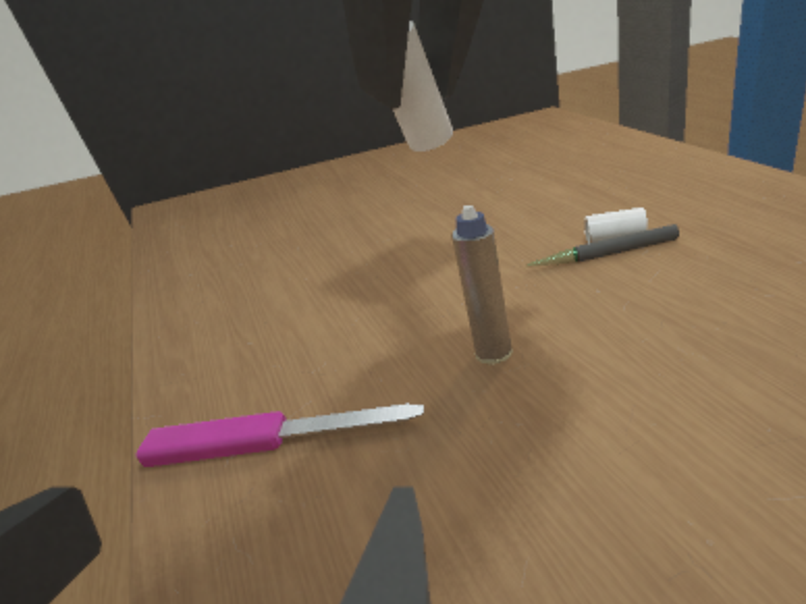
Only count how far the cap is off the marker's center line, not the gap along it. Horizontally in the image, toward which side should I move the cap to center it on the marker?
The right.
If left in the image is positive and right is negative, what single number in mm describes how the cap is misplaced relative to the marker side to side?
+10.4 mm
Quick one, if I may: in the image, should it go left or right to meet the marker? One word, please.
right
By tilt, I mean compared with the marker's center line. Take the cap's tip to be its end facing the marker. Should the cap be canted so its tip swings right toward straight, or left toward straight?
Left
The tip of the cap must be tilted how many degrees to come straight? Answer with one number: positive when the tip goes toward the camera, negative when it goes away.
+12.2°
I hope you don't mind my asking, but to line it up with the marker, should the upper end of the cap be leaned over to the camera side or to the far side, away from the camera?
Far side
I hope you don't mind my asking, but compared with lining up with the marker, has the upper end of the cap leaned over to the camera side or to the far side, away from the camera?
Camera side
